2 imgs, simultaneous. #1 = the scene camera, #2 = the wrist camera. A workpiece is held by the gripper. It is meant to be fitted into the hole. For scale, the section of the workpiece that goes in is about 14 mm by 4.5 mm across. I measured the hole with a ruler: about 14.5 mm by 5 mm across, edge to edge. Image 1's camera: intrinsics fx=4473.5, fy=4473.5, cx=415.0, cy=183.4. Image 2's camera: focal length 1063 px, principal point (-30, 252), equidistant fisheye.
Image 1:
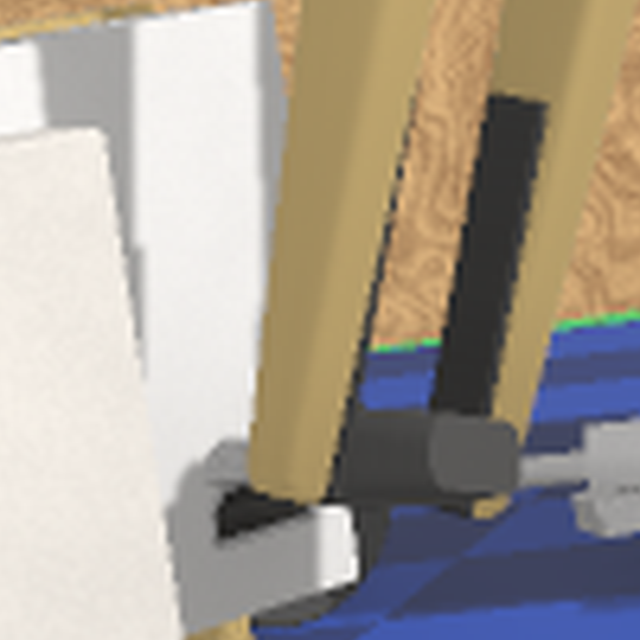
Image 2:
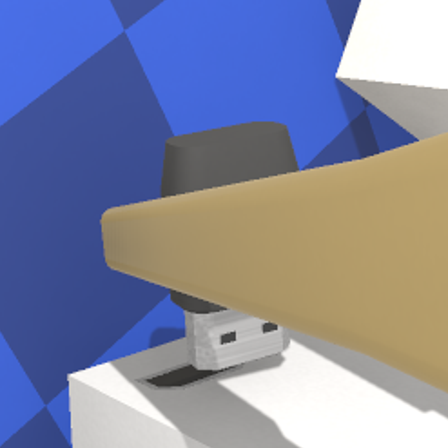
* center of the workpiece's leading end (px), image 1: (247, 464)
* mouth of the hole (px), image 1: (261, 504)
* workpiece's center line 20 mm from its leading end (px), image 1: (397, 458)
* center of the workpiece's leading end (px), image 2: (242, 356)
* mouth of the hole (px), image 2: (197, 371)
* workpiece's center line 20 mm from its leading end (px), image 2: (233, 211)
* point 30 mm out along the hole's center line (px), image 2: (191, 151)
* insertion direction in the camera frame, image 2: [0.09, 0.96, 0.27]
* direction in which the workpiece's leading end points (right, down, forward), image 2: [0.14, 0.94, 0.29]
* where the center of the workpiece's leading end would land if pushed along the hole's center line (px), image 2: (242, 374)
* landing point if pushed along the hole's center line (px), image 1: (229, 465)
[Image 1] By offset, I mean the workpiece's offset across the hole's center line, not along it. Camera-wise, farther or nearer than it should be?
Nearer
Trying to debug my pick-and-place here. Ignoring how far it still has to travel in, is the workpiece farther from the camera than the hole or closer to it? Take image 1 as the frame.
Closer
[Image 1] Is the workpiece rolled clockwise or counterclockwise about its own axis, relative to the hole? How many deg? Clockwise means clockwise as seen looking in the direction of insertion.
15° clockwise
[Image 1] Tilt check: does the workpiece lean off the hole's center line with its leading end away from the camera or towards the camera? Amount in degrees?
4° towards
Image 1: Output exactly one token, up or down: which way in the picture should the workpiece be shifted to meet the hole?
down
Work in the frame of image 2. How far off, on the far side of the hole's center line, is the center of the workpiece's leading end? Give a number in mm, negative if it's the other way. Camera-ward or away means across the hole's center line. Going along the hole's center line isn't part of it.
-1
